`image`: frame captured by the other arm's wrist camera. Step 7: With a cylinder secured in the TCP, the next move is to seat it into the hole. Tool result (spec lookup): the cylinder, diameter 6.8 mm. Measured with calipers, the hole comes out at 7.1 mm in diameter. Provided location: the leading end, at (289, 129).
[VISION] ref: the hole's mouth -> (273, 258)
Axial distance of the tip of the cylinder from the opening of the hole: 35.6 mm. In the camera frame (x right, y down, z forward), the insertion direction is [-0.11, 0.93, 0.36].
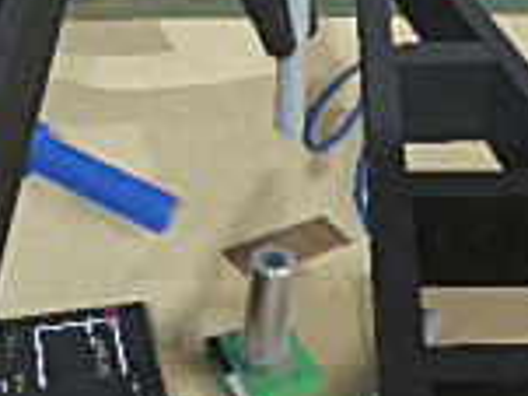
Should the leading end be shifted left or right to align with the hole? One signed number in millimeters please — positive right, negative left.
-0.5

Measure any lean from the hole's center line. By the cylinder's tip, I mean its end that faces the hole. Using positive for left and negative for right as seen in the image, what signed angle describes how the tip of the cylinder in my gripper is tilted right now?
-3.3°
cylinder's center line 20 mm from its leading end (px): (292, 50)
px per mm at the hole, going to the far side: 2.6
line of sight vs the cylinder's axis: 60.2°
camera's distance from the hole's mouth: 25.7 cm
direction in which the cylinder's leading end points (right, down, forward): [-0.05, 0.93, 0.36]
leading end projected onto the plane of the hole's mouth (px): (275, 259)
